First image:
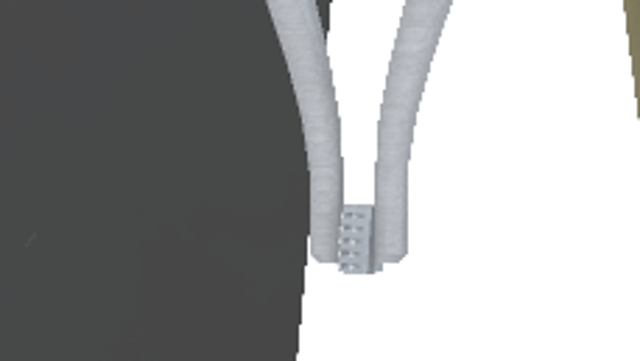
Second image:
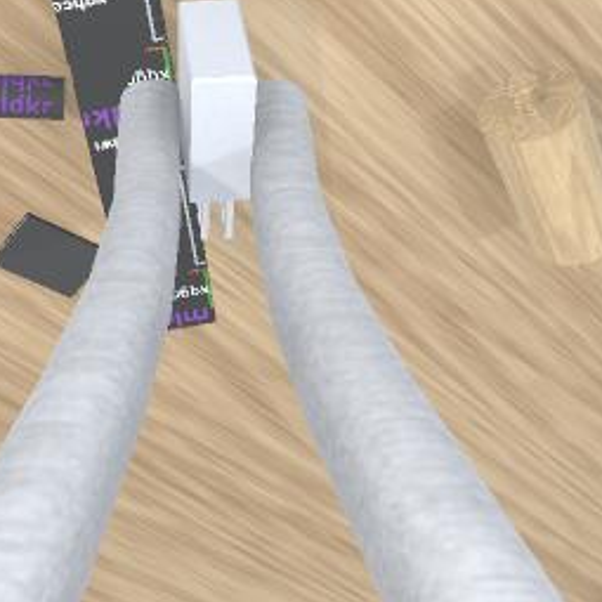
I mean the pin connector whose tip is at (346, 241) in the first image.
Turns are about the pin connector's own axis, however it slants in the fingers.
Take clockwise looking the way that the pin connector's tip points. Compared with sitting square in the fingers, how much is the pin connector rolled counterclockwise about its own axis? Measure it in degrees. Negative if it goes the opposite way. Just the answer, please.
+5
